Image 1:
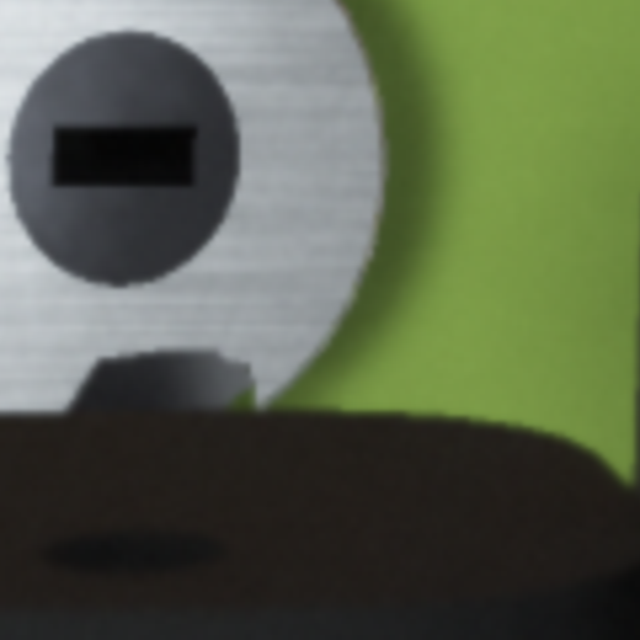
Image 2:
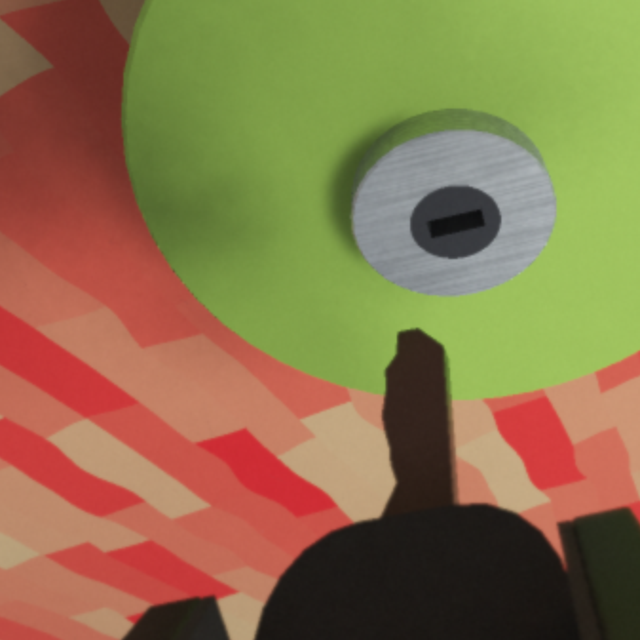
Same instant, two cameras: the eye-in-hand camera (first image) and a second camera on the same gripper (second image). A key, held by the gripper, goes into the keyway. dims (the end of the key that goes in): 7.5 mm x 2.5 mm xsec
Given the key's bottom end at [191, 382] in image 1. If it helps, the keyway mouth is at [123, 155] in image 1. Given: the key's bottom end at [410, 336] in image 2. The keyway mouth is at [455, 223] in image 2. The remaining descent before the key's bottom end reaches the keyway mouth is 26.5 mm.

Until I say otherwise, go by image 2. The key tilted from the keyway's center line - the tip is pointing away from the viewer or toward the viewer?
Toward
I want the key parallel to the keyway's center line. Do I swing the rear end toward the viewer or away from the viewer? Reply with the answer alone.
Toward
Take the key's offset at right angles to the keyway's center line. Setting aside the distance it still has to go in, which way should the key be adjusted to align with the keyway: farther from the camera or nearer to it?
Farther
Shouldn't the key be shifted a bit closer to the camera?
No
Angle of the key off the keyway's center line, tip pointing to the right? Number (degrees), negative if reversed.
1.7
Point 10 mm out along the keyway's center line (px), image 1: [103, 168]
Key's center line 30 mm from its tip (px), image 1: [153, 549]
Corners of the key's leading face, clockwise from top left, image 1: [165, 349], [218, 348], [217, 416], [163, 416]
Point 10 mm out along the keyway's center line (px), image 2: [462, 269]
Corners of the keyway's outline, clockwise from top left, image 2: [425, 221], [481, 208], [485, 225], [431, 238]
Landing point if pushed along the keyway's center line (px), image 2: [403, 194]
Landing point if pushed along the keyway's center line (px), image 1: [224, 293]
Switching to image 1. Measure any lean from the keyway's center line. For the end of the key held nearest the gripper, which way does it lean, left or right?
right
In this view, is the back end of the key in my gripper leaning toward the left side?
No
